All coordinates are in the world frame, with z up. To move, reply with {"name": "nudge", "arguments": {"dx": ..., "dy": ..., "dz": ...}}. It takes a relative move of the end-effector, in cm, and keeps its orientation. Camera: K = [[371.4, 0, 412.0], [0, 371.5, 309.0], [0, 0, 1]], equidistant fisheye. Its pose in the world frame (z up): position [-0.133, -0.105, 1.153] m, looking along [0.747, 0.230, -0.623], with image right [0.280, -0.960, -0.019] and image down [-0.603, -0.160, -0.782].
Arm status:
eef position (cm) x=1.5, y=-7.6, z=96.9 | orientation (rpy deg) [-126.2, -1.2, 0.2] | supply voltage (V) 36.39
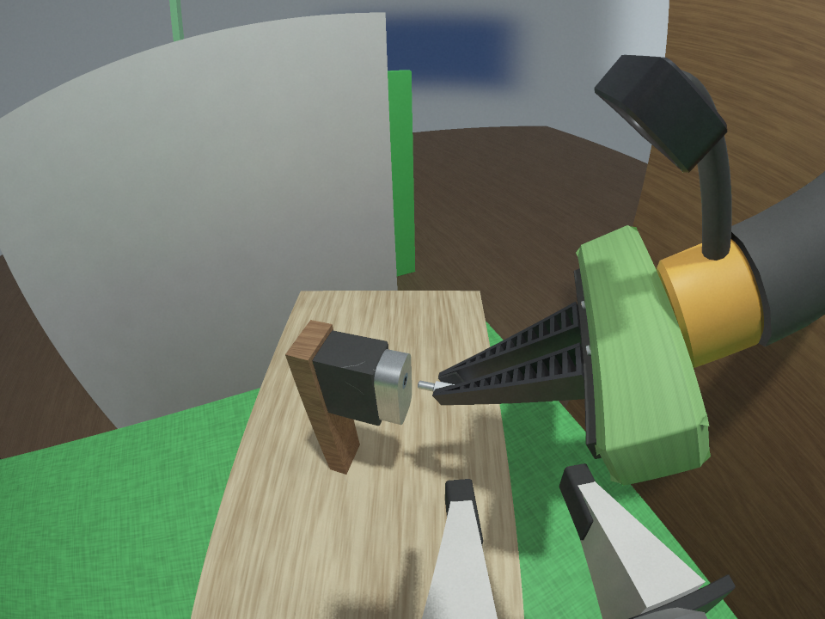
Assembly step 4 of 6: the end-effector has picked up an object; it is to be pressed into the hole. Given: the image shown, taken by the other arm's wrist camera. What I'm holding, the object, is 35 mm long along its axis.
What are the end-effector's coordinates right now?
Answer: x=1.5, y=-7.6, z=96.9
